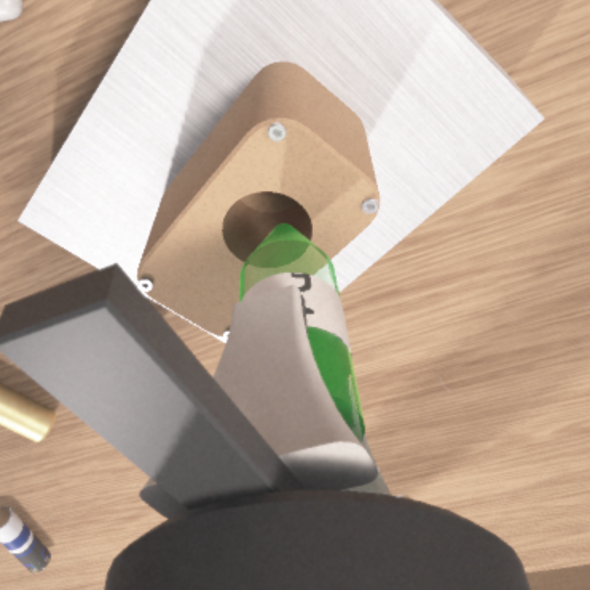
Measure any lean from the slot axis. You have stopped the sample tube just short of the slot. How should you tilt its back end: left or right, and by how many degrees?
Left, 3°
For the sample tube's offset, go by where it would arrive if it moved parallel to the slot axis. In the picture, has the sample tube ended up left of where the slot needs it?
No
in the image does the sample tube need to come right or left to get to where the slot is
left
